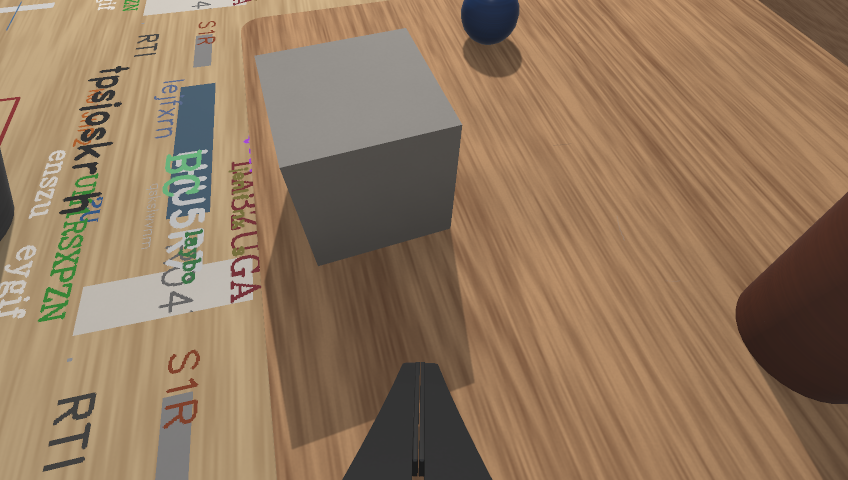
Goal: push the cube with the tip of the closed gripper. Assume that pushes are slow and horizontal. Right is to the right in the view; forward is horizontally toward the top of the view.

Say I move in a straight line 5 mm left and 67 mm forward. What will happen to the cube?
It slides, and turns counterclockwise by about 15° (seen from above).
